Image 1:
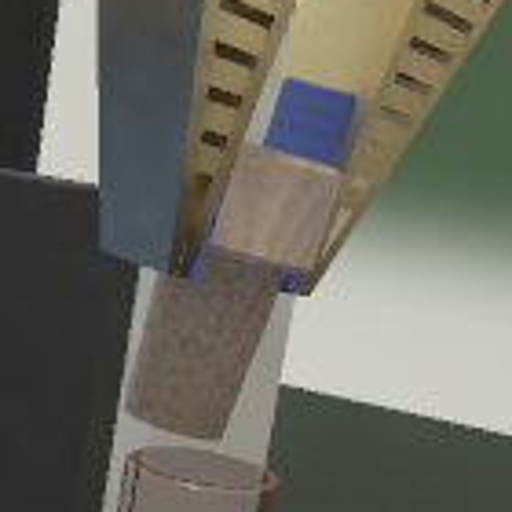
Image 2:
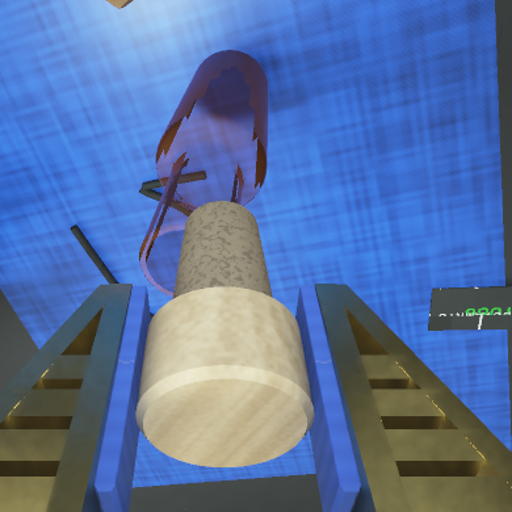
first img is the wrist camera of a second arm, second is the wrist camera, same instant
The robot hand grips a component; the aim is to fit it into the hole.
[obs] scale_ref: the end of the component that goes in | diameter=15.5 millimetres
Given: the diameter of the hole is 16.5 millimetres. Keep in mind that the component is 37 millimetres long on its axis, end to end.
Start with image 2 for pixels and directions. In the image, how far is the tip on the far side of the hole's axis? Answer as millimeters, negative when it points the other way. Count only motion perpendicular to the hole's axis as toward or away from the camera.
-11.4
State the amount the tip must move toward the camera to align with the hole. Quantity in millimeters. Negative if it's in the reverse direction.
-11.4
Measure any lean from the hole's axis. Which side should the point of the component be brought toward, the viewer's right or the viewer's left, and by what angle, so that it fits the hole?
The viewer's right, 7°
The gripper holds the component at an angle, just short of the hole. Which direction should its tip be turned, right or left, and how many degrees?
Right, 7 degrees
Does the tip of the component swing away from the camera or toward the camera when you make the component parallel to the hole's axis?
Away
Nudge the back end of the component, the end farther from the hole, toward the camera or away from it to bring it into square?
Toward the camera
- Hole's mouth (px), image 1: [203, 467]
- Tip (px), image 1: [172, 422]
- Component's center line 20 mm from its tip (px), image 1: [219, 276]
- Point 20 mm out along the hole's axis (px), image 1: [230, 309]
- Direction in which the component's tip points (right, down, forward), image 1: [-0.28, 0.93, 0.23]
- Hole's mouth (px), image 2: [185, 264]
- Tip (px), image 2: [221, 230]
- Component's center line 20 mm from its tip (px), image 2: [222, 315]
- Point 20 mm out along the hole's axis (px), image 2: [167, 339]
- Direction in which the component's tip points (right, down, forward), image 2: [0.00, -0.57, 0.82]
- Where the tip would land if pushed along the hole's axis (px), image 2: [222, 223]
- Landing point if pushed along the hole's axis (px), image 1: [169, 440]
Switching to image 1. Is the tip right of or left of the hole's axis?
Left
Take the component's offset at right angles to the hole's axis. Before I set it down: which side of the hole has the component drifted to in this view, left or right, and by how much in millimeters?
Left, 4.8 millimeters
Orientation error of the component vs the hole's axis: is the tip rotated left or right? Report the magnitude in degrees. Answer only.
8 degrees left
